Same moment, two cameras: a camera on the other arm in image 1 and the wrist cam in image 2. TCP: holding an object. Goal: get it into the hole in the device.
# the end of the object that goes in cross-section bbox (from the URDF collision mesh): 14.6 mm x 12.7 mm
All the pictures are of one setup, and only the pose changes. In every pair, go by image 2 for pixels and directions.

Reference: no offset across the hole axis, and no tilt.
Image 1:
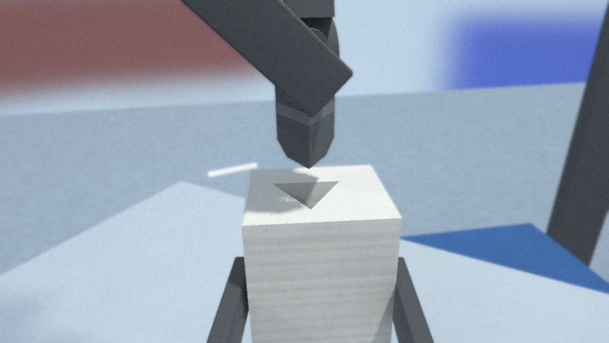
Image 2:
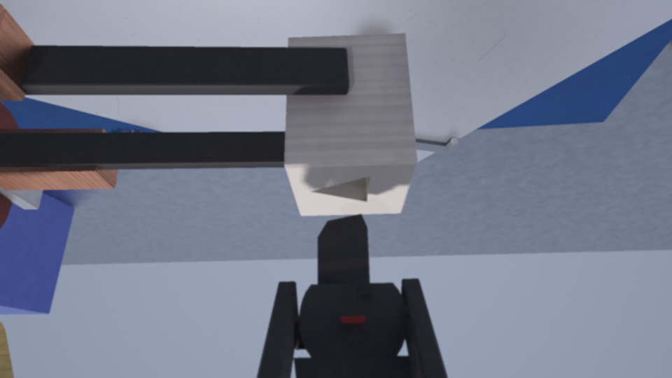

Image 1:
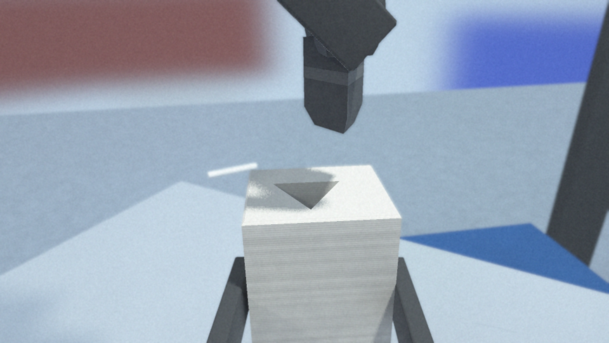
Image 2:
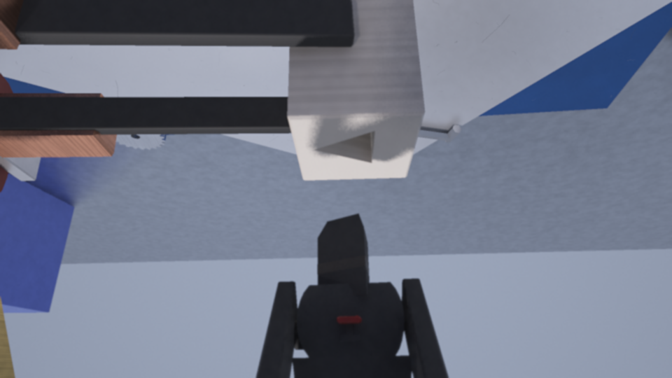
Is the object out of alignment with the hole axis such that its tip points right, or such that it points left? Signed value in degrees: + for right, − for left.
0

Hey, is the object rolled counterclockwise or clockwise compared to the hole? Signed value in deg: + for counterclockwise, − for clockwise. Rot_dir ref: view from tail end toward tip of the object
+6

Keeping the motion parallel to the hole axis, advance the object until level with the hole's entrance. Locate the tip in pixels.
(347, 161)

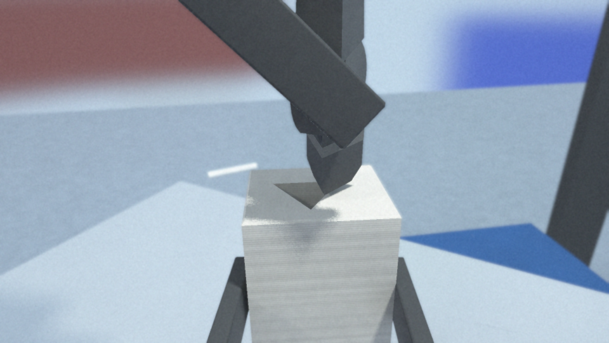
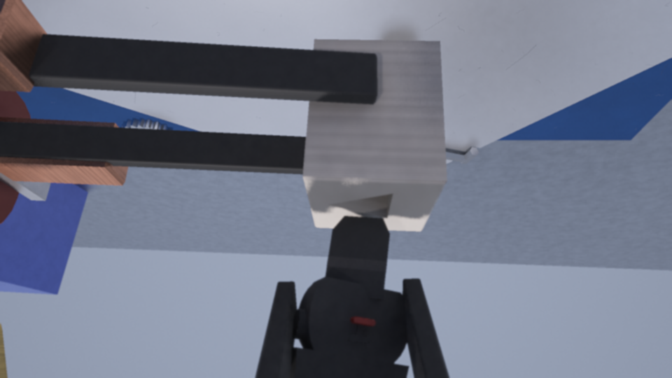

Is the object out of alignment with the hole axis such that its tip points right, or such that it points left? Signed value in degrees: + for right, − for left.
+6

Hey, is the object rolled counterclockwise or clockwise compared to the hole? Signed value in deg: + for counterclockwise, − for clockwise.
-20

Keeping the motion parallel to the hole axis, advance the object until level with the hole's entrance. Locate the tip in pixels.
(365, 213)
